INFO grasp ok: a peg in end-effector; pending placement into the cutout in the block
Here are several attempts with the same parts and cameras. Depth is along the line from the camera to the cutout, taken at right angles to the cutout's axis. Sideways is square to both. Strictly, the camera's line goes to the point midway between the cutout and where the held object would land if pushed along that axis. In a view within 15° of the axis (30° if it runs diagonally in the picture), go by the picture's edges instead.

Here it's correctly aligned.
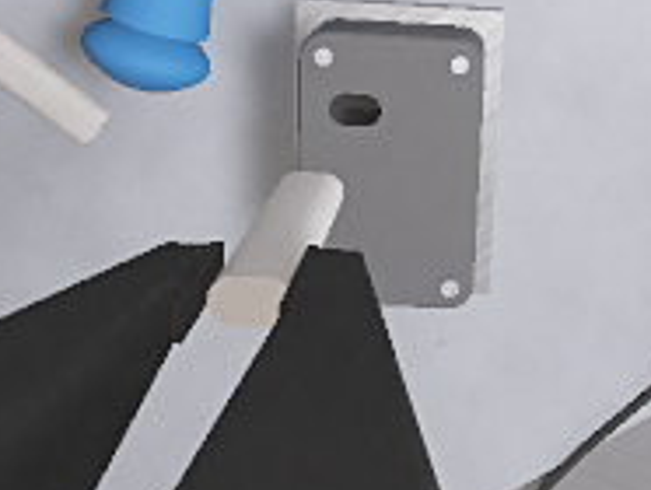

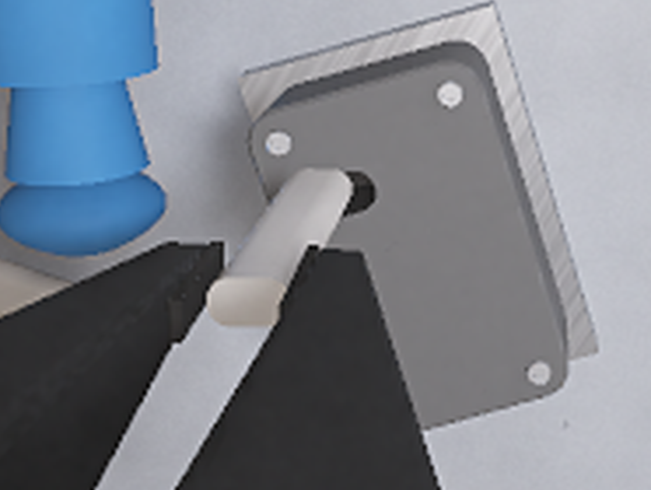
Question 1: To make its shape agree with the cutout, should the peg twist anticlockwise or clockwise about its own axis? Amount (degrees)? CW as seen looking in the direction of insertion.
17° anticlockwise
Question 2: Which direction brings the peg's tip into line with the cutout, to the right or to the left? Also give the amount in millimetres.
3.9 mm right
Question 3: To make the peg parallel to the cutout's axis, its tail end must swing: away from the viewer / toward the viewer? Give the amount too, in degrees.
0°
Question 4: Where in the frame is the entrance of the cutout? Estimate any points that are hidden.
[342, 195]
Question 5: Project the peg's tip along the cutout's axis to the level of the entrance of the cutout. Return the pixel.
[319, 188]
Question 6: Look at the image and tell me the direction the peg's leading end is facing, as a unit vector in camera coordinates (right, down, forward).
[-0.06, -0.26, 0.96]
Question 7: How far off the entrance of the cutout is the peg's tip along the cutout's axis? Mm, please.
0.2 mm

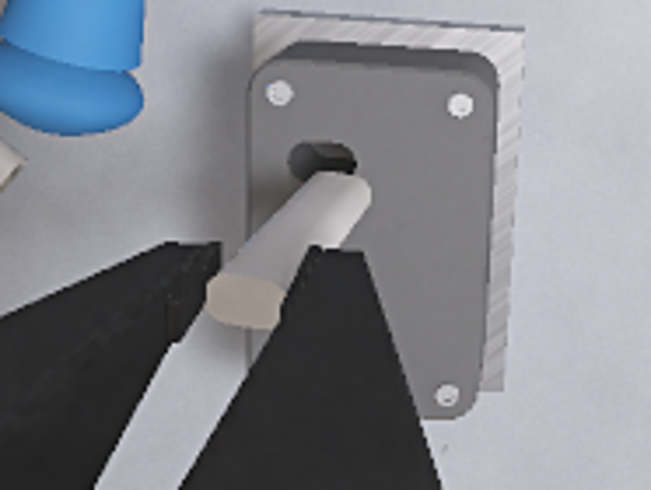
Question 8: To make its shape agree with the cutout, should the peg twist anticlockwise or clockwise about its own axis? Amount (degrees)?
6° anticlockwise
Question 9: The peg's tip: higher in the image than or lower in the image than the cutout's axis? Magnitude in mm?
5.0 mm lower
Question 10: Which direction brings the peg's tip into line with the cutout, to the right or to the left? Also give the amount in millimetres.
2.6 mm left
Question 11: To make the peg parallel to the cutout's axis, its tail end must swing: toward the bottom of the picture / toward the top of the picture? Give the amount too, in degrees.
0°
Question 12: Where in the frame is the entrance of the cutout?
[322, 163]
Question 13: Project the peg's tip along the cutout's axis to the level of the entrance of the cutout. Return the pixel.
[339, 191]
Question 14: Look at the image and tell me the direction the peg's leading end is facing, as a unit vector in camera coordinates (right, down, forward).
[0.01, -0.25, 0.97]
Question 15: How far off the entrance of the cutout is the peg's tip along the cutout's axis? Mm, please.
0.4 mm

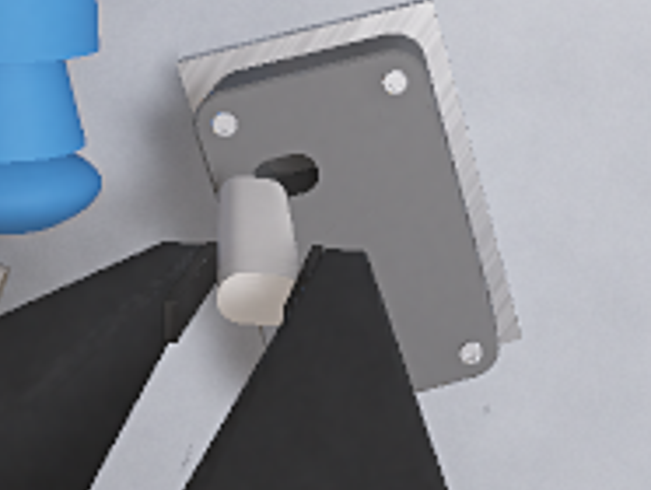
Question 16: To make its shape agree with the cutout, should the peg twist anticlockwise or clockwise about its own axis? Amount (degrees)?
24° anticlockwise
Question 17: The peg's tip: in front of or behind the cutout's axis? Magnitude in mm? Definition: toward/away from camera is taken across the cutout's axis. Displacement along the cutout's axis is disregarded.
2.9 mm behind
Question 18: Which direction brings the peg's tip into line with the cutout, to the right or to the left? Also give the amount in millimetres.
3.6 mm right
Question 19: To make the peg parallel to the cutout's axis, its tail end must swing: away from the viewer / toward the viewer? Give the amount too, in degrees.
4° away
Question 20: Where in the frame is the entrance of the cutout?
[285, 177]
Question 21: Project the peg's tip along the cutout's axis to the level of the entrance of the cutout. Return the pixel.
[259, 183]
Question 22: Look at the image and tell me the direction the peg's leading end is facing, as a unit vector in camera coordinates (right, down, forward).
[-0.29, -0.23, 0.93]
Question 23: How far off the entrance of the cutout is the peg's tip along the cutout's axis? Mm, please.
8.9 mm

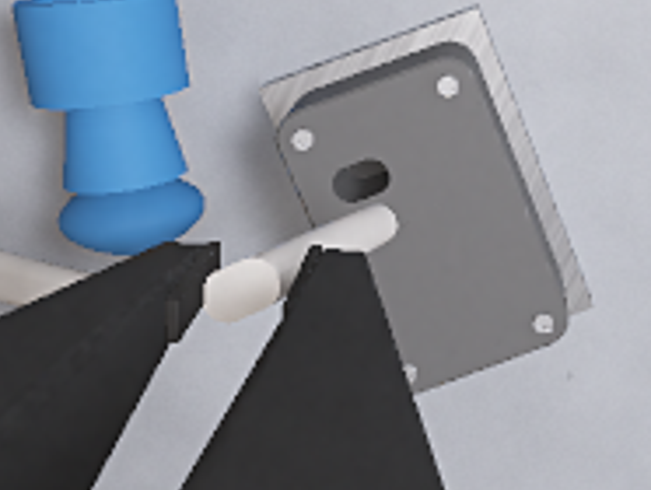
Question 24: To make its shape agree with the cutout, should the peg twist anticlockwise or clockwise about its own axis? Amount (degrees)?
4° clockwise
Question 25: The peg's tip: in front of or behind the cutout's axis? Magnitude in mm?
1.9 mm in front
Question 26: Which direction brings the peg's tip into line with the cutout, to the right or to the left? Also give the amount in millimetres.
3.8 mm left
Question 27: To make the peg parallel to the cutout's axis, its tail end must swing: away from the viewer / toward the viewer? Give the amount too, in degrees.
4° away
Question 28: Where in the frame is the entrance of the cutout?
[361, 181]
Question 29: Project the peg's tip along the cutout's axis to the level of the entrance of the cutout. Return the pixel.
[383, 178]
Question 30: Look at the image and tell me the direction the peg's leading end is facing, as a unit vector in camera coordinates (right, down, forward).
[0.10, -0.10, 0.99]
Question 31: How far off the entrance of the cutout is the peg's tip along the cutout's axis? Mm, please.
33.2 mm

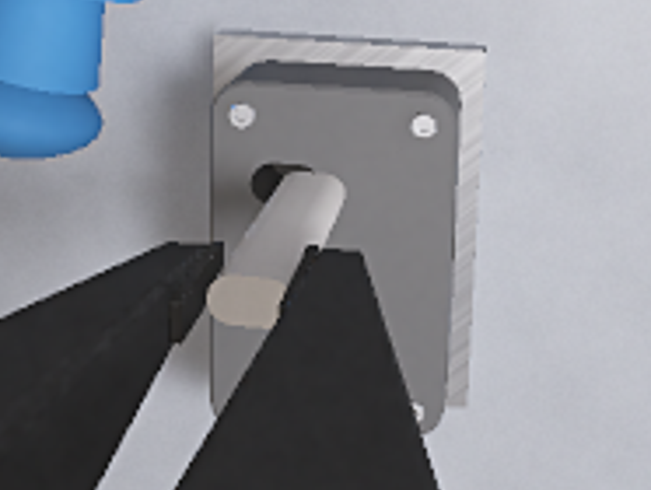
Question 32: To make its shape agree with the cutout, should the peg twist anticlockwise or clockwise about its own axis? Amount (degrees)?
4° anticlockwise
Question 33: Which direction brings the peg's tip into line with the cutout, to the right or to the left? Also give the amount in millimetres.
4.3 mm left
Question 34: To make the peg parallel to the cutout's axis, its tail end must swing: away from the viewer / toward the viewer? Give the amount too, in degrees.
0°
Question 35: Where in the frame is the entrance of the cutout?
[285, 185]
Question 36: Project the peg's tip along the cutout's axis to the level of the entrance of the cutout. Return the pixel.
[312, 191]
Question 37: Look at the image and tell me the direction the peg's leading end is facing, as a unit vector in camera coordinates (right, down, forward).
[-0.09, -0.25, 0.96]
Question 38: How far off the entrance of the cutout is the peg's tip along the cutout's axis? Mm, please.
0.2 mm

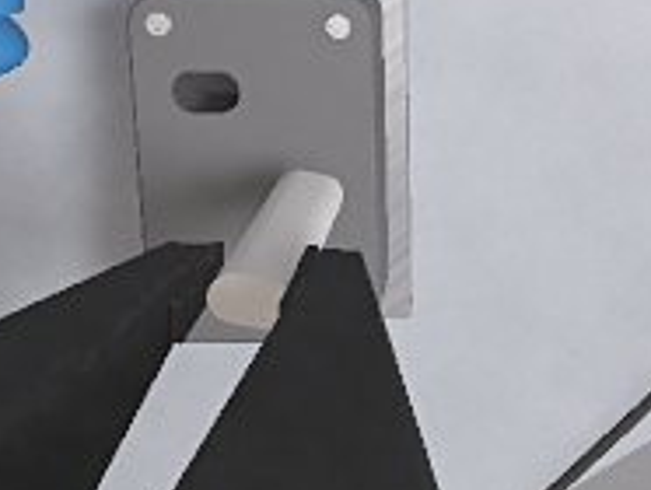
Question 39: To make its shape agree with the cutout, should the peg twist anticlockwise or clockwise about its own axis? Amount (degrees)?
13° anticlockwise
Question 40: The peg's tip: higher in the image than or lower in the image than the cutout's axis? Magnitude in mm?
15.5 mm lower
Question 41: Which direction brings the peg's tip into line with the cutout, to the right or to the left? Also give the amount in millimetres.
17.7 mm left
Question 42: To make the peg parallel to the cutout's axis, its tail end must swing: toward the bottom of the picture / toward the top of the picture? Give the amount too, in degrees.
0°
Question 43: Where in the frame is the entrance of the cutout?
[206, 92]
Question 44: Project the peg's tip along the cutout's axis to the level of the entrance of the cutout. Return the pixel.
[318, 178]
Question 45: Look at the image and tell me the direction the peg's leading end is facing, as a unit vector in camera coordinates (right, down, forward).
[-0.09, -0.25, 0.96]
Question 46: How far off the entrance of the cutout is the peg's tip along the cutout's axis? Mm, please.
9.1 mm

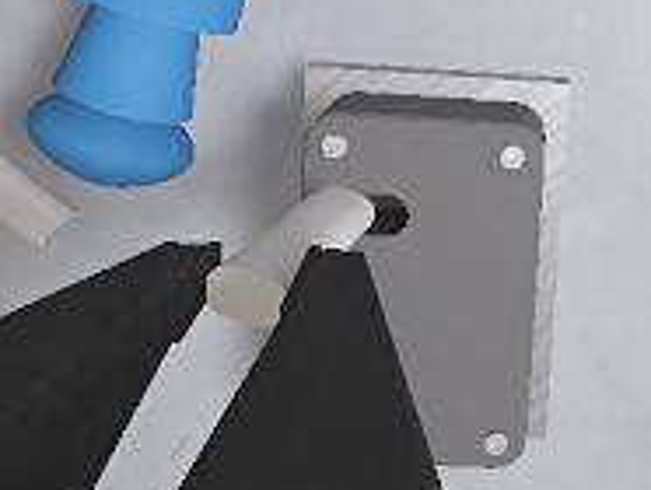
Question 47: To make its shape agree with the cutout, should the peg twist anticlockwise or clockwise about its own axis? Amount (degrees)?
14° anticlockwise
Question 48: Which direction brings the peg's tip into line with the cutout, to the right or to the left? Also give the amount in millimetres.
5.1 mm right
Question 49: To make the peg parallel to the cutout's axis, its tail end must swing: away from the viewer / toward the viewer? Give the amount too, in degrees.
0°
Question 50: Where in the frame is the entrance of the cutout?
[375, 214]
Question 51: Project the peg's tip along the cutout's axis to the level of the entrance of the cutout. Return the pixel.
[343, 207]
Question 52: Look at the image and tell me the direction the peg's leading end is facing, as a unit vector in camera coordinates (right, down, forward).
[0.02, -0.18, 0.98]
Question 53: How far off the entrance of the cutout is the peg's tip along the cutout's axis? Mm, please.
0.6 mm
